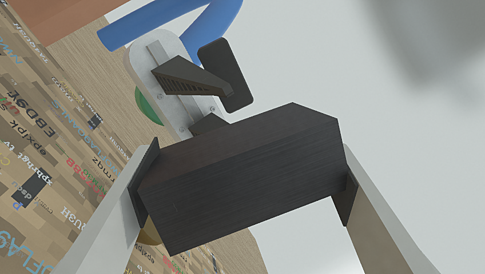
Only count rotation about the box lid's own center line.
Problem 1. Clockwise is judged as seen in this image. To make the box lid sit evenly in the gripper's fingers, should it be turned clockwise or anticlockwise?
clockwise
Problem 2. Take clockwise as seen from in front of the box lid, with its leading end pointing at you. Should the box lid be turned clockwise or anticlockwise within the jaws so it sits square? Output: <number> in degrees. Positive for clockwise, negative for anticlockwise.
-17
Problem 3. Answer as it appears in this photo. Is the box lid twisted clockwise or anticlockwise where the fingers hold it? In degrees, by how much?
anticlockwise, 17°
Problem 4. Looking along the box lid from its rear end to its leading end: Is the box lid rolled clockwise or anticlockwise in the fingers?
anticlockwise
